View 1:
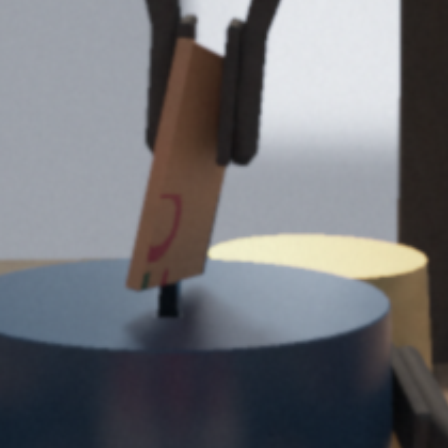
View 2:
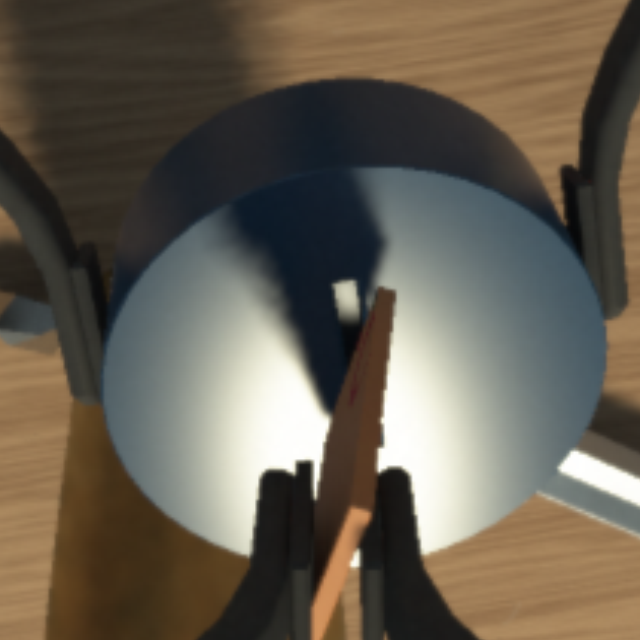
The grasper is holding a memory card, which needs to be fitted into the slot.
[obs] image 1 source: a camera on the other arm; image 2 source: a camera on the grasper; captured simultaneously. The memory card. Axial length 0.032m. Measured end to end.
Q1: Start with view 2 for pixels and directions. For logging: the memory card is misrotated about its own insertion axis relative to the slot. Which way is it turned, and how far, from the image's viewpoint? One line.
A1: clockwise 22 degrees
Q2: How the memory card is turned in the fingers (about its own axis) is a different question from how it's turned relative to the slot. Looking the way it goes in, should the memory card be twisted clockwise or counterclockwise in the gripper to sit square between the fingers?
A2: It should be twisted counterclockwise in the gripper.
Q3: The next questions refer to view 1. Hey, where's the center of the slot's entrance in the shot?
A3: (168, 296)
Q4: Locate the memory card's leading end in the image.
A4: (167, 281)
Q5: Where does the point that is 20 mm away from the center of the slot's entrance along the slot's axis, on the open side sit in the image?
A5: (168, 152)
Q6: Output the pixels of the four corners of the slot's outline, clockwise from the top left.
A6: (159, 279), (177, 279), (179, 316), (156, 316)
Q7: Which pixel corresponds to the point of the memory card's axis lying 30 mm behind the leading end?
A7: (213, 67)
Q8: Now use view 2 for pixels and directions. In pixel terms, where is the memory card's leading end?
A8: (359, 366)
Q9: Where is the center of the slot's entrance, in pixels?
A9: (359, 368)
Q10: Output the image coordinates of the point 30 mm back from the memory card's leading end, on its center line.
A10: (330, 577)
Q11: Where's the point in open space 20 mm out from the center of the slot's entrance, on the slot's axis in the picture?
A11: (381, 491)
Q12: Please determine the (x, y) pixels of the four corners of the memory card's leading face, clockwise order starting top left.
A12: (378, 284), (396, 289), (341, 440), (324, 436)
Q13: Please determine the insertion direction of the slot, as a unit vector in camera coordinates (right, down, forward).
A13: [-0.10, -0.46, 0.88]
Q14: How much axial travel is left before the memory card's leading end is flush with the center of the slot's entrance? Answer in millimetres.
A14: 3 mm
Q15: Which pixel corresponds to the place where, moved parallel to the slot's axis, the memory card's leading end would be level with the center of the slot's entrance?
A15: (356, 352)
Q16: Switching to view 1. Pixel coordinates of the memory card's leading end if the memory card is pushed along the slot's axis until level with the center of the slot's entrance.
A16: (167, 299)
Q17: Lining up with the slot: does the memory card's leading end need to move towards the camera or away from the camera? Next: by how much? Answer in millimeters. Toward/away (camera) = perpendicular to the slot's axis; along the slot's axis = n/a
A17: Away, 2 mm
